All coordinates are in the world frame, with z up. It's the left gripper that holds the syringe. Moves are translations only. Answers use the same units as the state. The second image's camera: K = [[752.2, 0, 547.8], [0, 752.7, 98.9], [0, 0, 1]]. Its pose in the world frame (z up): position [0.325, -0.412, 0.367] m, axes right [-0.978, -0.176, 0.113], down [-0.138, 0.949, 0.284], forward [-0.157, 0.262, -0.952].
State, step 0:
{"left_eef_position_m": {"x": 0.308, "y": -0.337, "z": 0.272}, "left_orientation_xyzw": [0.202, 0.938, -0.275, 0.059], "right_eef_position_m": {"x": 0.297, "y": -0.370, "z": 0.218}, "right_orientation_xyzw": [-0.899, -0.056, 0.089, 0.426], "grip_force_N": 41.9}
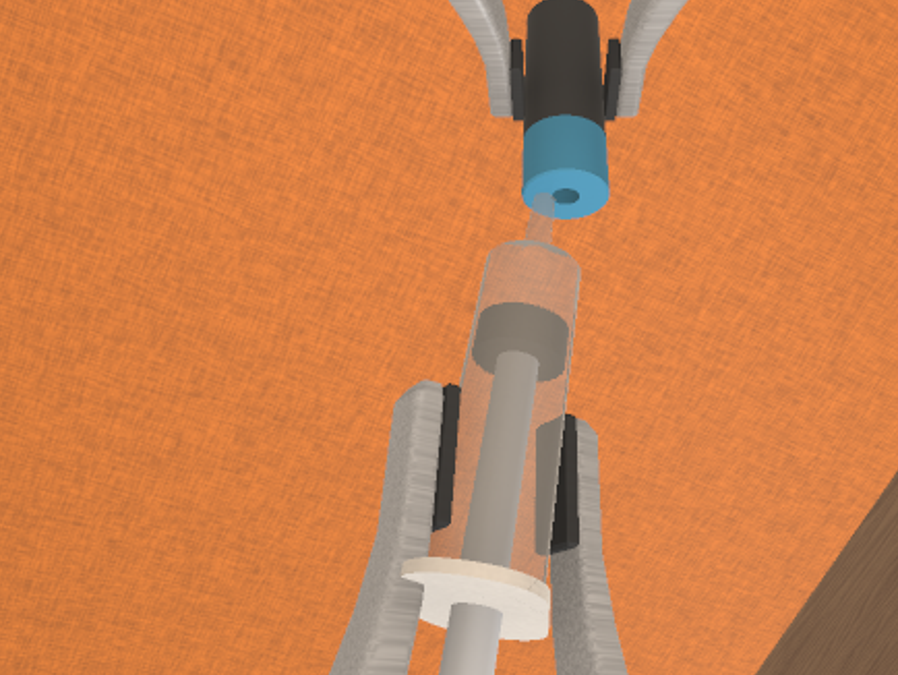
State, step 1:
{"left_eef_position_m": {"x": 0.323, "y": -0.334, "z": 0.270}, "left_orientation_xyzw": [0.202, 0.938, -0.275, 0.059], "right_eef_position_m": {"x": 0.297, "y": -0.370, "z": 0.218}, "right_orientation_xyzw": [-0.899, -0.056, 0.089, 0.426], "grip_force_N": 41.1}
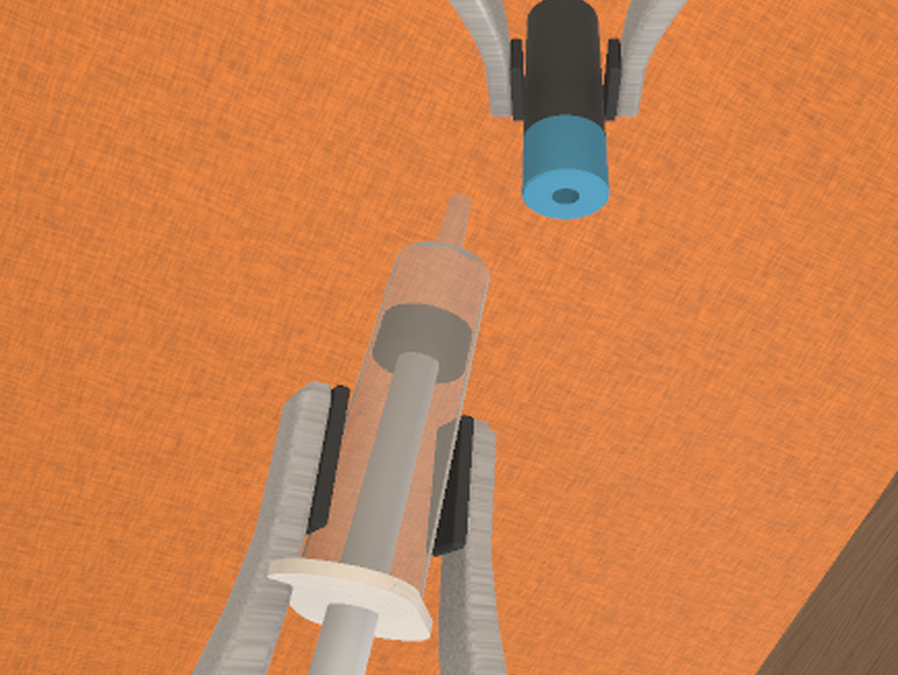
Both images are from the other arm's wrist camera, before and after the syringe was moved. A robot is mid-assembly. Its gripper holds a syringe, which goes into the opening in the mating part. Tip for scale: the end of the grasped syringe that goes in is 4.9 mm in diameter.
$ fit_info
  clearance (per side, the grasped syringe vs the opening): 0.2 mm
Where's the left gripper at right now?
{"x": 0.323, "y": -0.334, "z": 0.270}
